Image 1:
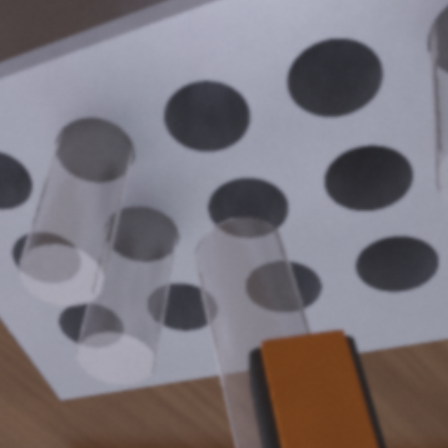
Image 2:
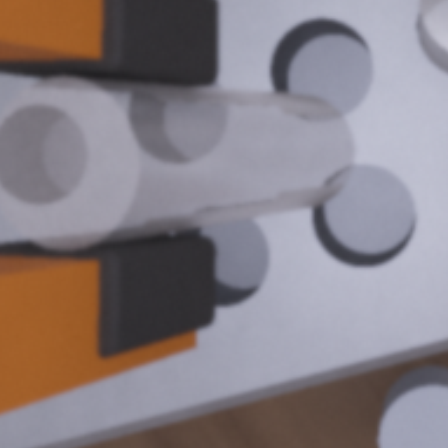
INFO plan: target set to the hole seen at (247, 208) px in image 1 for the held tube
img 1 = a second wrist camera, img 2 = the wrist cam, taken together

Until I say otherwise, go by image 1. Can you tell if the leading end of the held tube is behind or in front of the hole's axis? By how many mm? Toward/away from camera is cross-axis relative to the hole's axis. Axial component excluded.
In front, 10.6 mm
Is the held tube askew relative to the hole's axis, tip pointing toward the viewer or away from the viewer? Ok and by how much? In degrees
Away, 3°
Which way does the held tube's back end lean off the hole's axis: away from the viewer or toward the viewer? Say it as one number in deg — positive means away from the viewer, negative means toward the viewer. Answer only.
-3
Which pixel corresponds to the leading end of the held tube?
[237, 248]
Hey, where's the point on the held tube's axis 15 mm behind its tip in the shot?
[256, 318]
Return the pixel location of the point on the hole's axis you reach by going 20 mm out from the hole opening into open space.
[237, 293]
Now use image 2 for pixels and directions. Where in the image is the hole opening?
[321, 69]
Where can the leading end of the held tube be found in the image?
[303, 151]
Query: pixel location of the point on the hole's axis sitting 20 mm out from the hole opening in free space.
[308, 58]
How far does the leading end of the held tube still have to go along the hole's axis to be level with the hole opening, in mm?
20.9 mm
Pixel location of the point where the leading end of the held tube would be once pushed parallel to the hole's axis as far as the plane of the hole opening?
[317, 151]
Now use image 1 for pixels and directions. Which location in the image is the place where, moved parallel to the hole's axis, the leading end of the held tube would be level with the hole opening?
[248, 158]
